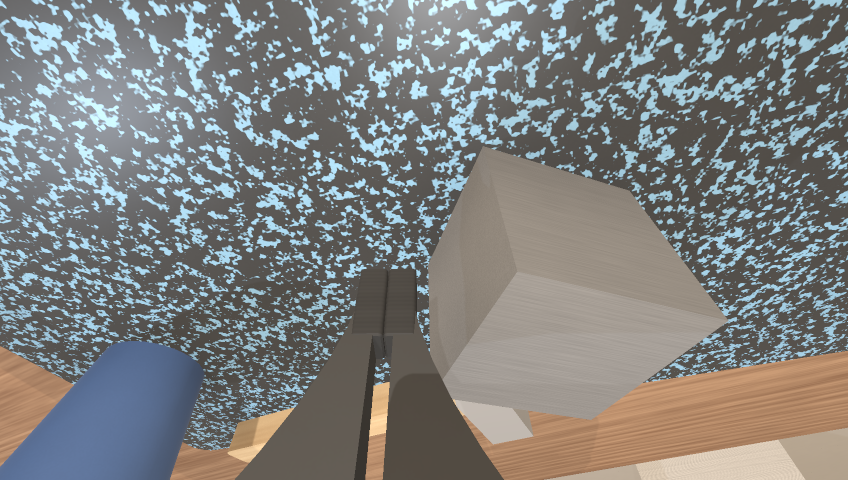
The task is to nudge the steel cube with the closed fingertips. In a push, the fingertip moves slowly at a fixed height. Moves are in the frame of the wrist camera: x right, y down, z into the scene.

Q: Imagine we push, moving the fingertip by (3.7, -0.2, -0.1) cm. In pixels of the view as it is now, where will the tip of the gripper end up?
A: (513, 276)

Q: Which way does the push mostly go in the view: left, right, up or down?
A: right

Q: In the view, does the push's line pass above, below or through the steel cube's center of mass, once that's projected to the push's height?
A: Above it

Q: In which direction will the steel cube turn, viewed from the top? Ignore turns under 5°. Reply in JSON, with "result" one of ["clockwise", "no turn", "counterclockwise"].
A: {"result": "clockwise"}
